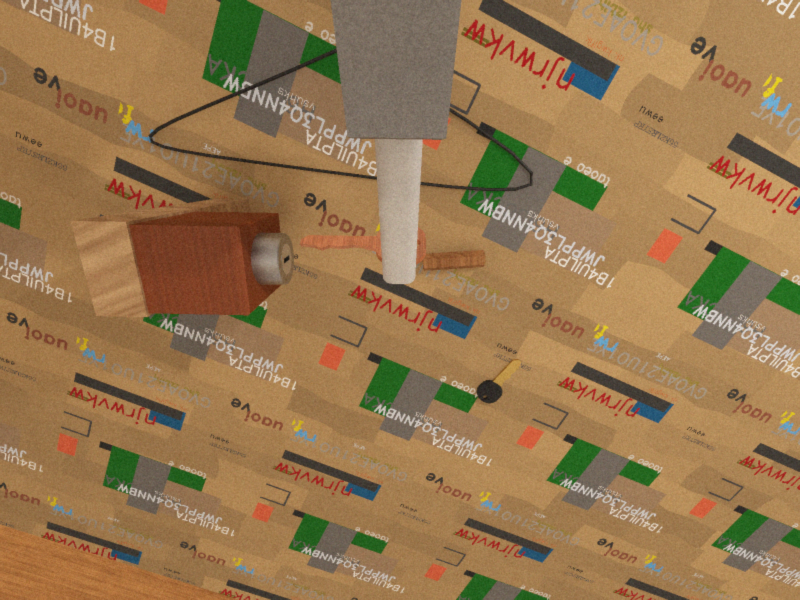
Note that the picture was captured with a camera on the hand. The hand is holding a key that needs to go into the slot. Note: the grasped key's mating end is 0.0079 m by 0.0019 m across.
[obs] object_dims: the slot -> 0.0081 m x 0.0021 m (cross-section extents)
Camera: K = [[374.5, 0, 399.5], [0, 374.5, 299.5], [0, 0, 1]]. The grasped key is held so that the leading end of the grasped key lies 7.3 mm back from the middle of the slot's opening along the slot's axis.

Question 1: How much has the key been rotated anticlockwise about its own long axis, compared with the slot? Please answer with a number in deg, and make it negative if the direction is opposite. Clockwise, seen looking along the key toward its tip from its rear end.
36
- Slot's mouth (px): (286, 259)
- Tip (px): (300, 242)
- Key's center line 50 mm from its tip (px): (412, 244)
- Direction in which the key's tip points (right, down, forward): [-1.00, -0.02, 0.01]
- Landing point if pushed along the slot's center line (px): (284, 242)
